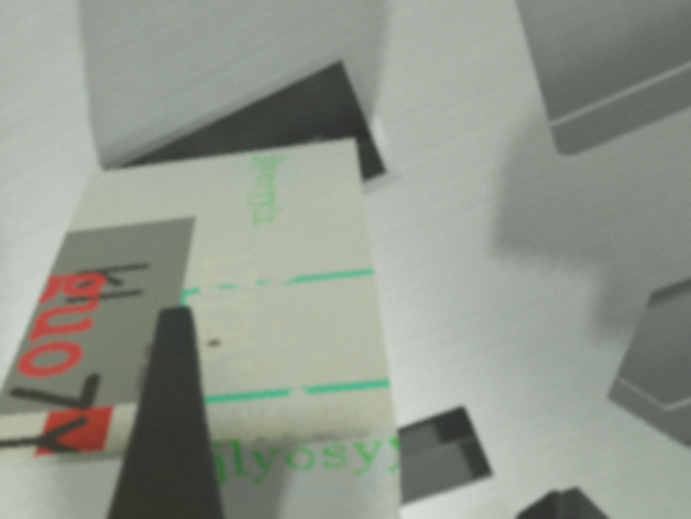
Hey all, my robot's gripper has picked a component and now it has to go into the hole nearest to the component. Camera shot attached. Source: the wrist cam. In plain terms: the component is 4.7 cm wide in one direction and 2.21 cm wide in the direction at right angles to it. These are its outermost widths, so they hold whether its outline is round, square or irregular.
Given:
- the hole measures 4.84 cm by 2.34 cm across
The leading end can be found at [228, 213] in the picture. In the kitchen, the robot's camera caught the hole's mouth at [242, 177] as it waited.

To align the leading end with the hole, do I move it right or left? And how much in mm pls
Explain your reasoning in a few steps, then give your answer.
Leading end at [228, 213], hole at [242, 177]
Gap along the axis ≈ 5.6 mm
Pushed straight in, it lands at [228, 198]
Its miss has a component of 14.8 px left
Scale that way ≈ 5.38 px/mm
Offset = 14.8 / 5.38 = 2.8 mm
Answer: right, 2.8 mm
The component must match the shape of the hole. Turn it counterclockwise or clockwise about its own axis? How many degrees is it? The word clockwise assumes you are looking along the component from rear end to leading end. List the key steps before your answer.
Across its leading end, its midline runs from [108, 227] to [353, 198]
Matched to the hole, that would run from [121, 260] to [345, 161]
So it's rolled about 18° clockwise
Answer: counterclockwise, 18°
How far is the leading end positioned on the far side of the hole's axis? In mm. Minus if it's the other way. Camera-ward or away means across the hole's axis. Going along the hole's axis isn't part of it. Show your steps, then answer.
Leading end at [228, 213], hole at [242, 177]
Gap along the axis ≈ 5.6 mm
Pushed straight in, it lands at [228, 198]
Its miss has a component of 20.4 px away from the camera
Scale that way ≈ 4.94 px/mm
Offset = 20.4 / 4.94 = 4.1 mm
Answer: 4.1
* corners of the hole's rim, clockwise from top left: [97, 179], [342, 60], [388, 175], [157, 276]
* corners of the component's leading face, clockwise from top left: [96, 175], [350, 142], [357, 250], [119, 277]
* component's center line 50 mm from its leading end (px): [211, 357]
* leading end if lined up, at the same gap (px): [243, 191]
